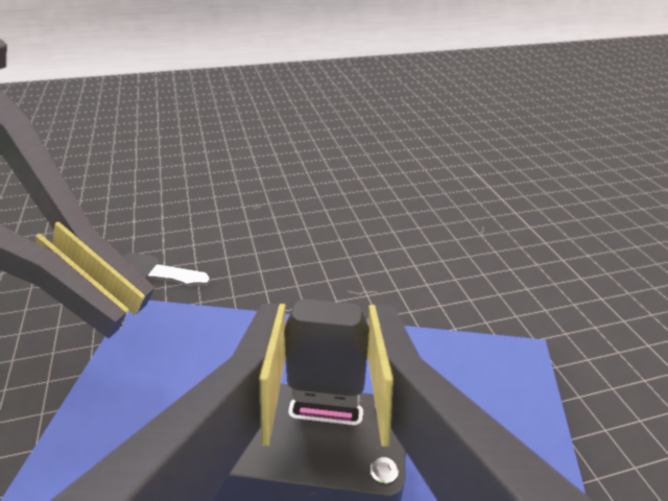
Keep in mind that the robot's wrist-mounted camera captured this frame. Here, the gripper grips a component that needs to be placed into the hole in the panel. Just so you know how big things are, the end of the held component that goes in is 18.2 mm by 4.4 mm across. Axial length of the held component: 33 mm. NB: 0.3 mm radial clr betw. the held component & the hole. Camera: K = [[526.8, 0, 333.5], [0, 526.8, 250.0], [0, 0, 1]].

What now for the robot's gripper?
It's lined up and straight, so guide it straight in.
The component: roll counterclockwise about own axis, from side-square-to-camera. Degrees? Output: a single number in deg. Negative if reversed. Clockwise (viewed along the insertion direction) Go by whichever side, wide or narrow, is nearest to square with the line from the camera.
-7
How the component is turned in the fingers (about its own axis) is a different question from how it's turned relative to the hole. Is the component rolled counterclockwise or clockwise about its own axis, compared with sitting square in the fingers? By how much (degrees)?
Clockwise, 7°
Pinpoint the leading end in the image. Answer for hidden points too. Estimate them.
[326, 398]
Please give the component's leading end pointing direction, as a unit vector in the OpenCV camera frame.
[-0.01, 0.80, 0.60]
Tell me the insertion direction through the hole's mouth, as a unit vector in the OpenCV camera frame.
[-0.02, 0.79, 0.61]
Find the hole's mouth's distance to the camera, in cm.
15.4 cm
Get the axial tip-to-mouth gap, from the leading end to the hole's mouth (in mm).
5.5 mm
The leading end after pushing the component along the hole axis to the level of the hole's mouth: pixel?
[326, 410]
